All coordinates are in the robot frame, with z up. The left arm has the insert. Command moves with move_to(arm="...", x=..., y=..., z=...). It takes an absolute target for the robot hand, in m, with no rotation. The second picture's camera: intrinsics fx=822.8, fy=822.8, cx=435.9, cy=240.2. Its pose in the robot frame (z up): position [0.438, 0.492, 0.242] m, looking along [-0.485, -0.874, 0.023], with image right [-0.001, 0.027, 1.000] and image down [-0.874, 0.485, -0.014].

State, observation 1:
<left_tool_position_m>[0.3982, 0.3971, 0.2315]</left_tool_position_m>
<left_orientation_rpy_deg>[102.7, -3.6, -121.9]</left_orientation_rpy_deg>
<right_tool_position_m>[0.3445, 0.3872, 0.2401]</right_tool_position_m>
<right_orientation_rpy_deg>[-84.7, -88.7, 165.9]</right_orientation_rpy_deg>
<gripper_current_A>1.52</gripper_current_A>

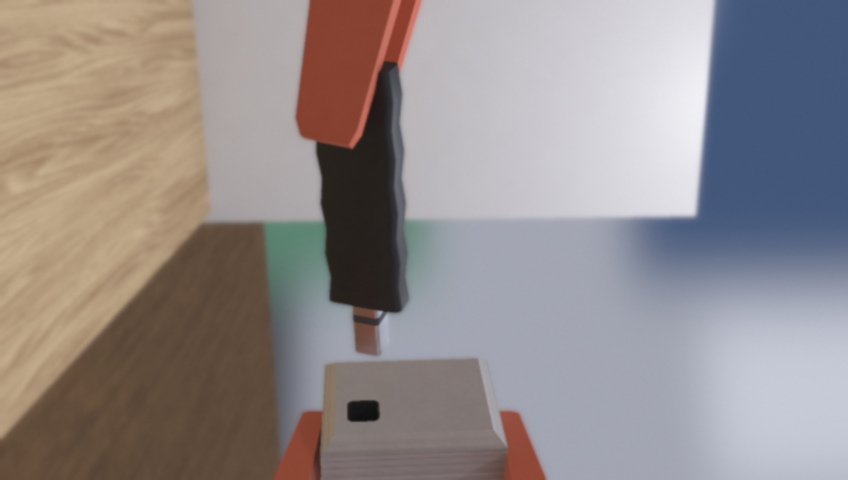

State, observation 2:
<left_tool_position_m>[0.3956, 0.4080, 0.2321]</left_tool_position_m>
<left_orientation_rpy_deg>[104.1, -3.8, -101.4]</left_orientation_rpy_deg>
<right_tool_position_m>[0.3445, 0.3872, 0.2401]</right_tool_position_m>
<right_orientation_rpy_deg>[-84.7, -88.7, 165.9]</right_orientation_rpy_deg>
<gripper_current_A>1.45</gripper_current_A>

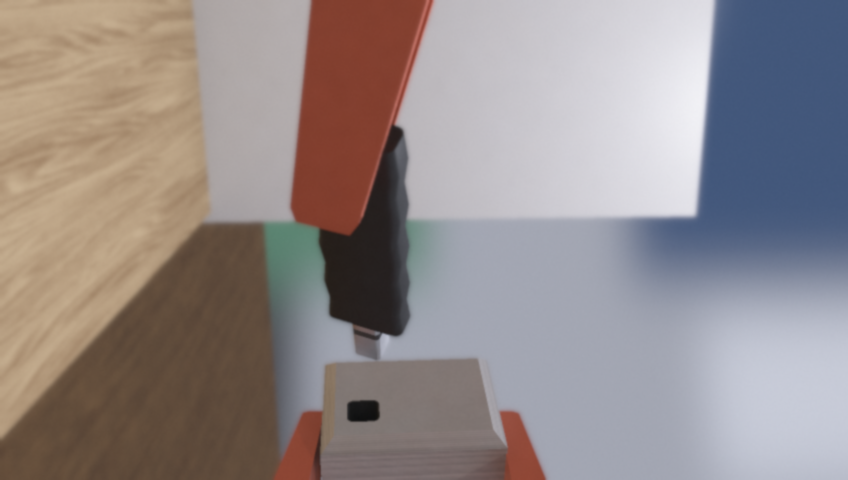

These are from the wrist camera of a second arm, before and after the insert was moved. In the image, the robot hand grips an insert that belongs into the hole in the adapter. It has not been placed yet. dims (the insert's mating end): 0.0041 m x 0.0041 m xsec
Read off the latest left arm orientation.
[104.1, -3.8, -101.4]
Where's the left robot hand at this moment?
[0.3956, 0.4080, 0.2321]
